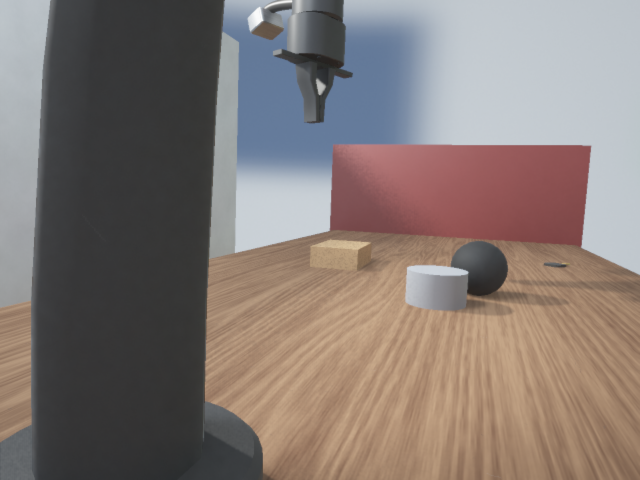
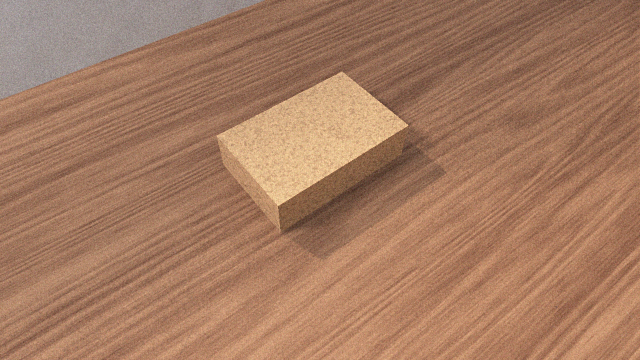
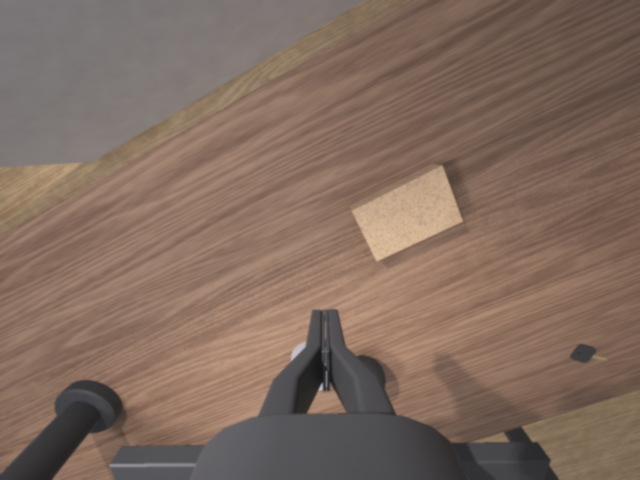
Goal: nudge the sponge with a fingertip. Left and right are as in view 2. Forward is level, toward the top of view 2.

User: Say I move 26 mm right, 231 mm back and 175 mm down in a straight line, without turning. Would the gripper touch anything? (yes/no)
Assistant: yes
